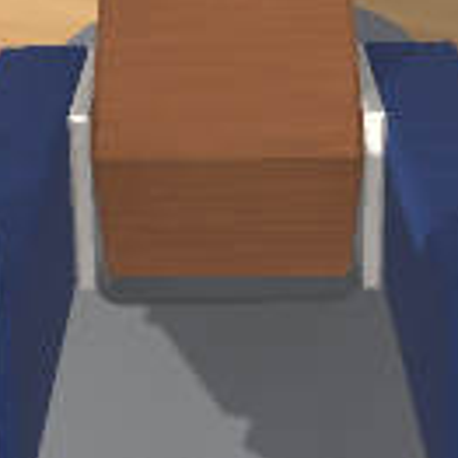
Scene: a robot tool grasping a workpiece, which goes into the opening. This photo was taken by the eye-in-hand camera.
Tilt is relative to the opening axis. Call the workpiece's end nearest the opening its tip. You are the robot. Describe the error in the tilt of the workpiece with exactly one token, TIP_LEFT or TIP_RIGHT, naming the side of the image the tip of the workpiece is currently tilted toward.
TIP_LEFT

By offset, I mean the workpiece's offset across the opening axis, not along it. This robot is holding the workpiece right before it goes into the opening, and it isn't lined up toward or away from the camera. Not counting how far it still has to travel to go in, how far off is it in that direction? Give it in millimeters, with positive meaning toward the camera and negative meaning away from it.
+5.5 mm

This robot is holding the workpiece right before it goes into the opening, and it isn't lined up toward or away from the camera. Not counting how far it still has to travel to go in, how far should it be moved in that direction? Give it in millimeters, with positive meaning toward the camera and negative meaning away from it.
-5.5 mm

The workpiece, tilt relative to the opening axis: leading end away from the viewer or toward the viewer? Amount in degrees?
0.8° toward

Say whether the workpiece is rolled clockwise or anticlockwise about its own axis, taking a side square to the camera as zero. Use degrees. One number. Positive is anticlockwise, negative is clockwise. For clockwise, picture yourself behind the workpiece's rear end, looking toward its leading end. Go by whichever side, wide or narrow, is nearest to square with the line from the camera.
0.0
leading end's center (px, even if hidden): [227, 177]
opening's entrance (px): [227, 187]
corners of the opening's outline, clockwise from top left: [120, 98], [336, 92], [347, 286], [108, 290]
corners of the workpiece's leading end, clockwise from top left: [122, 91], [331, 88], [344, 272], [113, 274]
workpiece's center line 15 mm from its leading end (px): [226, 82]
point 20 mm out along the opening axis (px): [215, 73]
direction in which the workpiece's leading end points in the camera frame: [0.03, 0.64, 0.77]
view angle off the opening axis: 32.5°
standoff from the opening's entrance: 10.4 mm
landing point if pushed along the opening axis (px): [233, 232]
